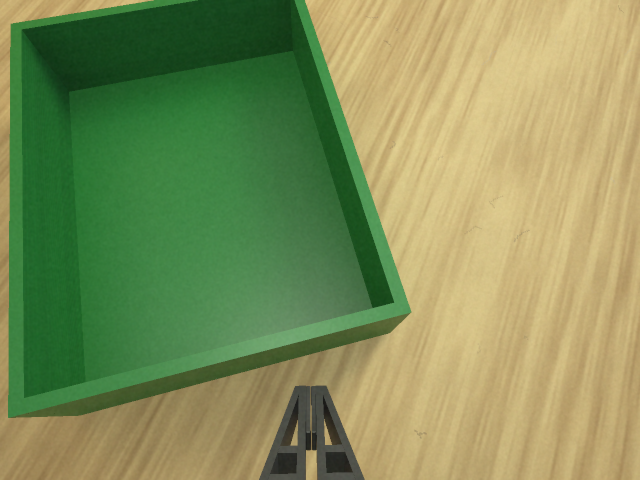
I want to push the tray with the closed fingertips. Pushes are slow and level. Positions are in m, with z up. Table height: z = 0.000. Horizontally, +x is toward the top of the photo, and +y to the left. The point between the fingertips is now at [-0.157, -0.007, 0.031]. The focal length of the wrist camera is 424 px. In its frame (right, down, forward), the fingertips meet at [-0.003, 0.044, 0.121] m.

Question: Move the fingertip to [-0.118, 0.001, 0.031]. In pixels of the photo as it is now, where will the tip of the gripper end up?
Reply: [286, 264]

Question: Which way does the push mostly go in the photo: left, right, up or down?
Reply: up

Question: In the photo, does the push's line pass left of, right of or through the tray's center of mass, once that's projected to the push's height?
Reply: Right of it

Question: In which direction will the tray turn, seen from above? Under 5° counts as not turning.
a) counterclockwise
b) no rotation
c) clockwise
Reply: a

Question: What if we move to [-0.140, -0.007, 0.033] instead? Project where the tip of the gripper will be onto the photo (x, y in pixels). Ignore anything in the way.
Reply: [311, 333]
